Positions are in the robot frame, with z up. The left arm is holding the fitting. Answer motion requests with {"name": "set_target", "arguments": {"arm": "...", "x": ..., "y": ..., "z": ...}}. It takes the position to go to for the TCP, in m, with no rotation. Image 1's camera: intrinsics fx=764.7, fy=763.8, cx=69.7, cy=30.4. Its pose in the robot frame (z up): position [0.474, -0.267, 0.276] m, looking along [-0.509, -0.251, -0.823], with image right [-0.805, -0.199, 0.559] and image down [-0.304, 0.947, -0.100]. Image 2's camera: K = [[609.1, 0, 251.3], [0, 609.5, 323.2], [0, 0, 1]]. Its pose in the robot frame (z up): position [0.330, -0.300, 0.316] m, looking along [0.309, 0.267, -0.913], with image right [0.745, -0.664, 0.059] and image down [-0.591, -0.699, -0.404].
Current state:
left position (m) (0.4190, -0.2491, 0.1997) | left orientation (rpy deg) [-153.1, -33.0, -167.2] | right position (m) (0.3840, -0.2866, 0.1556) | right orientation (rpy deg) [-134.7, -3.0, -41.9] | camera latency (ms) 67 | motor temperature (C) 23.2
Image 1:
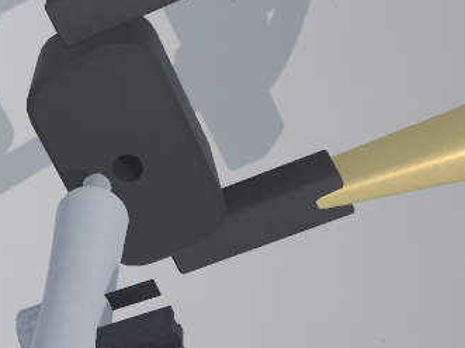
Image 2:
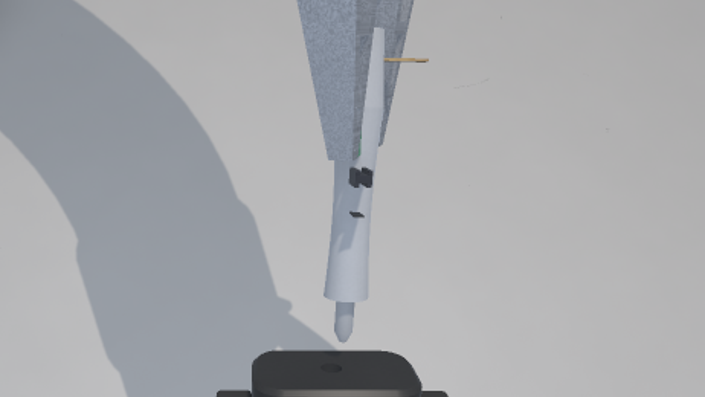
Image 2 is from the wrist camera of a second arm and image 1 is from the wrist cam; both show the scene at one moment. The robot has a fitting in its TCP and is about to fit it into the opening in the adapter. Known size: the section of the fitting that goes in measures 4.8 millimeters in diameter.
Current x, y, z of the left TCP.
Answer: (0.4190, -0.2491, 0.1997)
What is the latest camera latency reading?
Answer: 67 ms
